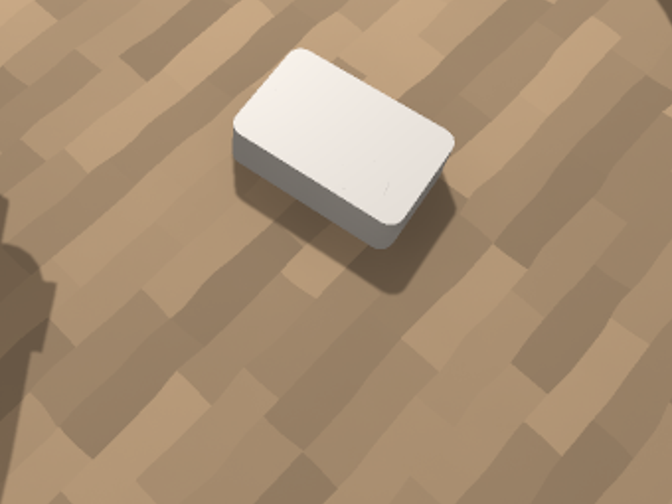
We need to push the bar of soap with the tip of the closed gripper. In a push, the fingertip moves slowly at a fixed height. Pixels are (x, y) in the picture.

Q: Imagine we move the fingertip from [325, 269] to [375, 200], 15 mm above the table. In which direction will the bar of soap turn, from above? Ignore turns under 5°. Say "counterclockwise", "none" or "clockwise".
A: counterclockwise
